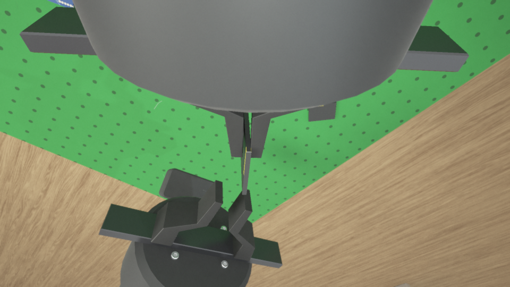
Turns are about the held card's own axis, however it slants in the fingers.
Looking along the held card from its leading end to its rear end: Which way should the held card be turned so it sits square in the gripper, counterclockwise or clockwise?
counterclockwise

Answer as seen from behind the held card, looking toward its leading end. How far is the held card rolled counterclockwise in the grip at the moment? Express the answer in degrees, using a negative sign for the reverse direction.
4.2

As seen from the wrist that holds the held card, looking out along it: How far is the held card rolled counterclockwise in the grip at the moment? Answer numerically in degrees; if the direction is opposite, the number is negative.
4.2
